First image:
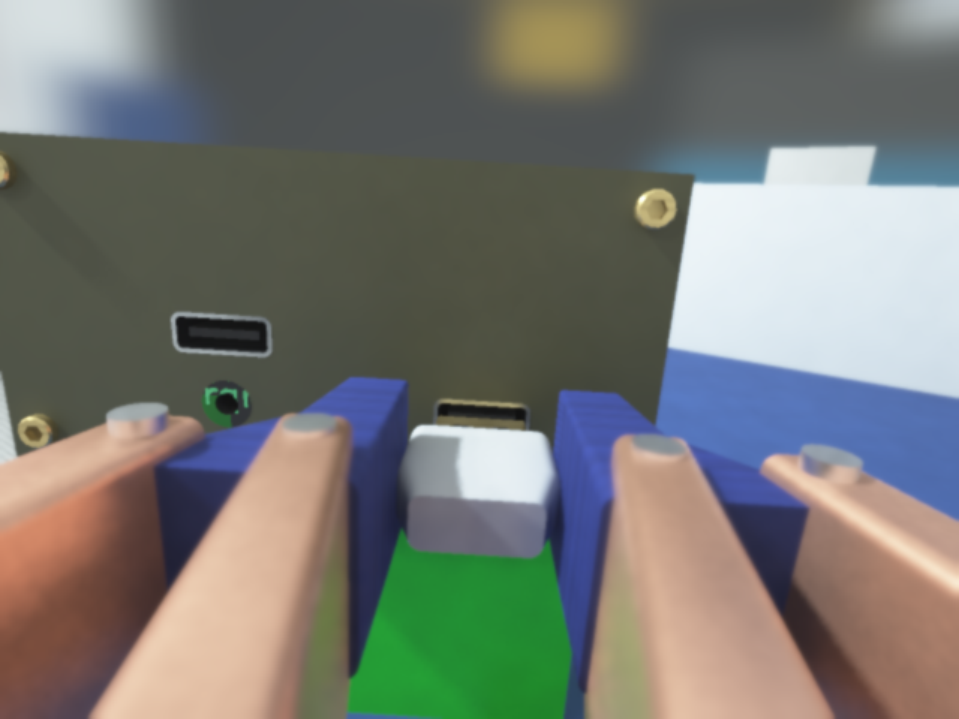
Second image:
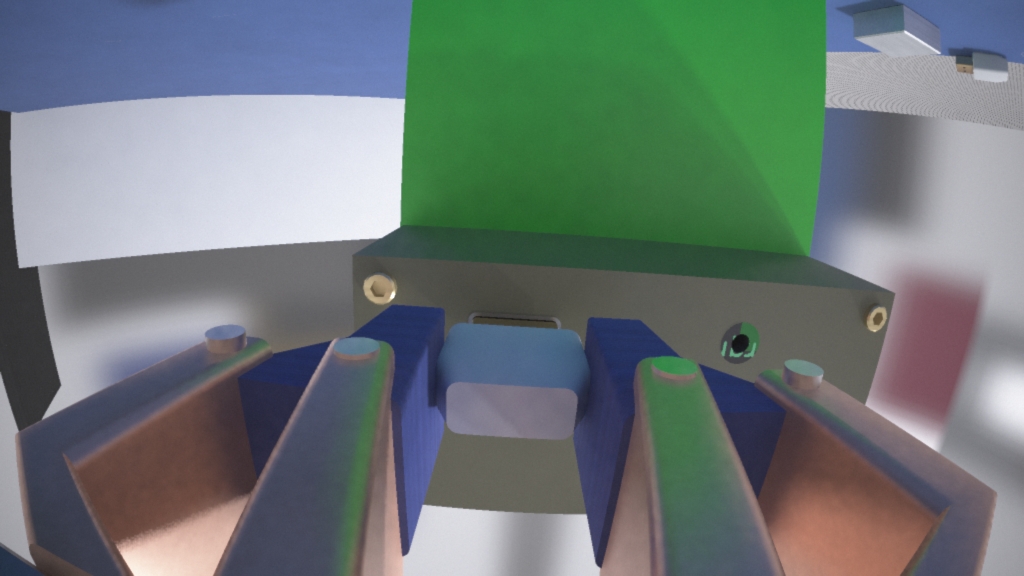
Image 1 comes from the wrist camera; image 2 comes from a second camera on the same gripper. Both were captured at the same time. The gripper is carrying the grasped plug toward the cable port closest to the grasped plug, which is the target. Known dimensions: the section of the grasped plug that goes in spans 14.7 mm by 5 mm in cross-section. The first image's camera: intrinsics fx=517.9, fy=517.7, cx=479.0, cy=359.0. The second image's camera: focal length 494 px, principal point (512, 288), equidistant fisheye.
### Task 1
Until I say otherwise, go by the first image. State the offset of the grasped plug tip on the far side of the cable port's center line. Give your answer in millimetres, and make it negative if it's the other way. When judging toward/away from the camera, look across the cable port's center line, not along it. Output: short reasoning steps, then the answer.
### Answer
The first image: tip at (480, 431), cable port at (481, 420)
The second image: tip at (514, 333), cable port at (514, 332)
Let g be the gap along the axis, d the offset away from the first image's camera, and s the offset to the right in the first image
s ≈ -0.1 mm
In the first image it looks 1.9 mm out along the axis: 0.37 g + 0.93 d = 1.9
In the second image it looks 0.1 mm out along the axis: 0.34 g - 0.94 d = 0.1
Solving: g = 2.8 mm, d = 0.9 mm
Final answer: 0.9
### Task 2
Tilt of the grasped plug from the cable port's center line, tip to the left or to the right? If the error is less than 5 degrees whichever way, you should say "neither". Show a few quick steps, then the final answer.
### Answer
Tip at (480, 431)
20 mm back along its center line: (477, 492)
If it were straight, that would be at (477, 492)
The difference has a component of 0.0 px to the left
At about 7.71 px/mm, that's 0.0 / 7.71 = 0.0 mm
Its rear end leans asin(0.0 / 20) = 0° that way
Final answer: neither
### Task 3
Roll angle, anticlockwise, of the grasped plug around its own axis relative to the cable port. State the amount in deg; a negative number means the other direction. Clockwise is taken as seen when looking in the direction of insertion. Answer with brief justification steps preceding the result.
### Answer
Across its tip, its midline runs from (436, 429) to (524, 434)
Matched to the cable port, that would run from (436, 429) to (524, 434)
So it's rolled about 0°
Final answer: 0
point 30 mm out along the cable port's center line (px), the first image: (477, 515)
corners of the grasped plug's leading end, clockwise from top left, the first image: (437, 415), (525, 420), (523, 448), (436, 442)
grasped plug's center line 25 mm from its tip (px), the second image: (511, 400)
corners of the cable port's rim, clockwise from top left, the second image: (472, 315), (557, 320), (554, 349), (471, 343)
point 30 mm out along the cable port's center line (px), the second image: (510, 415)
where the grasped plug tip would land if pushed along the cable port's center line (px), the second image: (514, 327)
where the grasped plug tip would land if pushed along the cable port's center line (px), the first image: (480, 425)
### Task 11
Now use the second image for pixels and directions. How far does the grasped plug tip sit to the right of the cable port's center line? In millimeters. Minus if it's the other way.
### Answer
0.1
